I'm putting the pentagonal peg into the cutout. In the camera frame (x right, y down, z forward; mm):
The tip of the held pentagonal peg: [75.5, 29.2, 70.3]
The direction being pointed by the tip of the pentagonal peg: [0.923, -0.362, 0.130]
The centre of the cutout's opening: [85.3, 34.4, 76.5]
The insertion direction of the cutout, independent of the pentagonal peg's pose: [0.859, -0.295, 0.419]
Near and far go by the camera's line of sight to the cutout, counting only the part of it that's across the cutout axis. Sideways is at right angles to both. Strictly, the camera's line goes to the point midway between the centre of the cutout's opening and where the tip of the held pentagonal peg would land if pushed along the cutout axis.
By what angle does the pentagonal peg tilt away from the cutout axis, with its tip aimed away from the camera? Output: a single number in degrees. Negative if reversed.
-12.1

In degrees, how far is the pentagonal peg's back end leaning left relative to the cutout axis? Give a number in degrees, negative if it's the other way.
12.7

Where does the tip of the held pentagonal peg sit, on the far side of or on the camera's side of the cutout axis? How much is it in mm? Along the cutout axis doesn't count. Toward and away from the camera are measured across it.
Camera's side, 8 mm
